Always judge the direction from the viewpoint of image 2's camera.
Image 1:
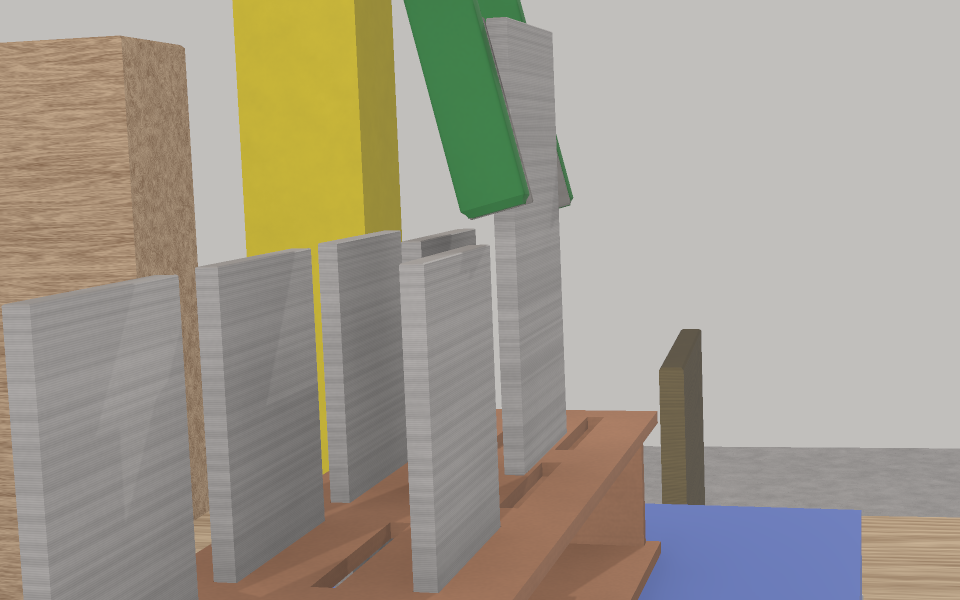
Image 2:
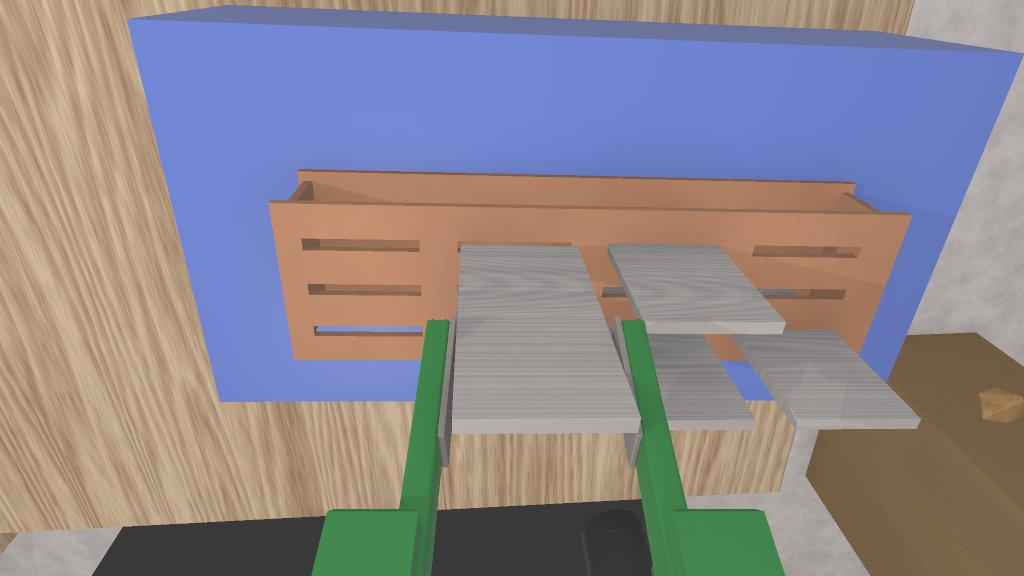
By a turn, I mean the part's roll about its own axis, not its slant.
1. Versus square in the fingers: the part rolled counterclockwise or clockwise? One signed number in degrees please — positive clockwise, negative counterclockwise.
2

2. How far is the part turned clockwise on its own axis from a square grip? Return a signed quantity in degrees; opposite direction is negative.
2
